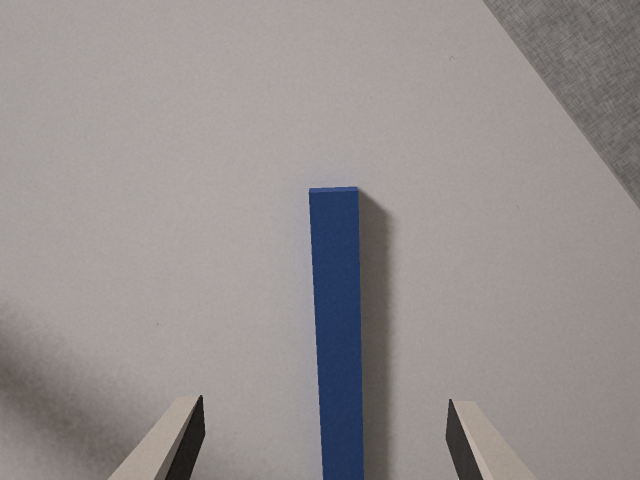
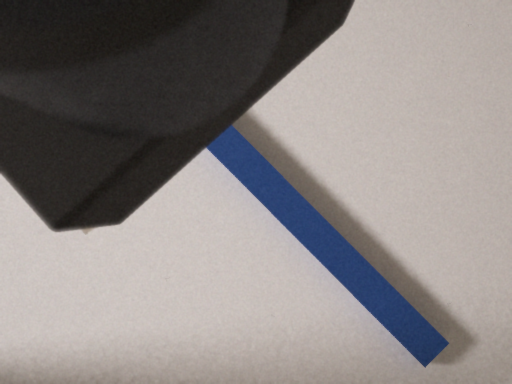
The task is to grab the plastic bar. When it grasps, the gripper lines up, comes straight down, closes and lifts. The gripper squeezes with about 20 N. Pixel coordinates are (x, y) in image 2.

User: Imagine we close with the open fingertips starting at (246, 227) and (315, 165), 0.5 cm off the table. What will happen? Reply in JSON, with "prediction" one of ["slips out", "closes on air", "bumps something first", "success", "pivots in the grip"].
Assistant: {"prediction": "success"}
